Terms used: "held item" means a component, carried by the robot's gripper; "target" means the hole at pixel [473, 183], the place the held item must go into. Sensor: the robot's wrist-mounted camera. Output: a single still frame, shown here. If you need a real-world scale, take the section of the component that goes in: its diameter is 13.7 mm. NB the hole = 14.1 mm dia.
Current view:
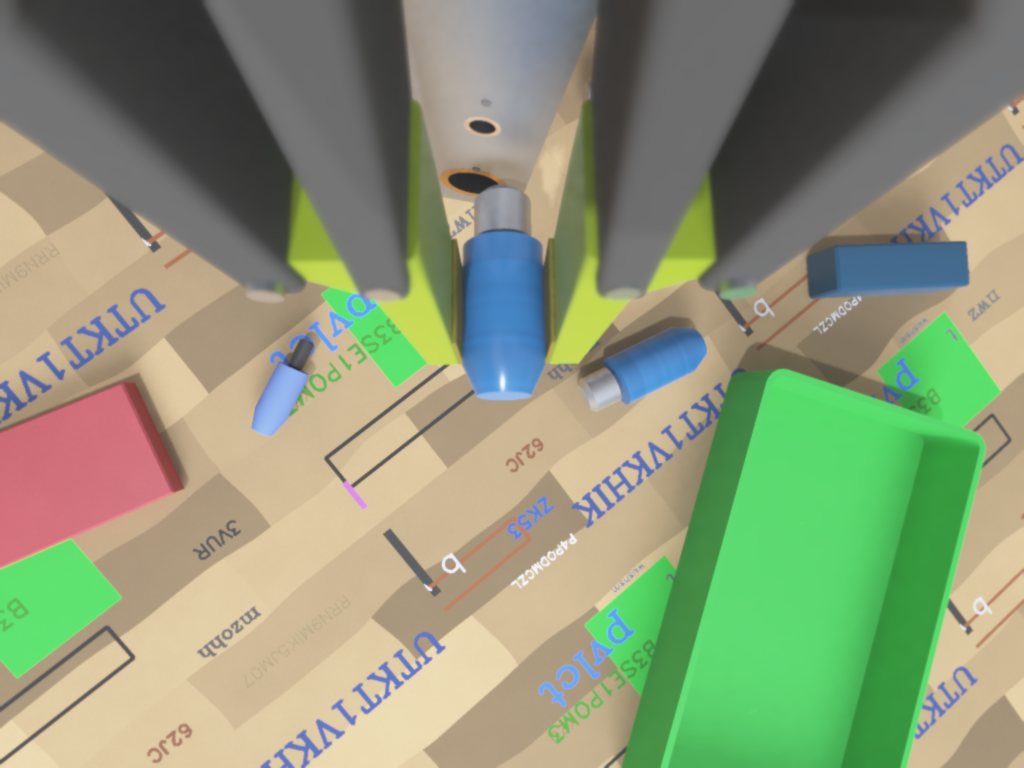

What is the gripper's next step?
Tilt the component's back end 7° to the left and 9° away from the viewer, pivoting on its tip. Shift the component 0.76 cm to the left and 1.52 cm away from the viewer. Then guide it straight in.
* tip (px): x=502, y=195
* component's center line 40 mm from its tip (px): x=503, y=355
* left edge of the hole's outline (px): x=447, y=179
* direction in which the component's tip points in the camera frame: [-0.01, -0.98, 0.18]
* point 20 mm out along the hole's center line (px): x=464, y=256
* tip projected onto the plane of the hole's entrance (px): x=506, y=164
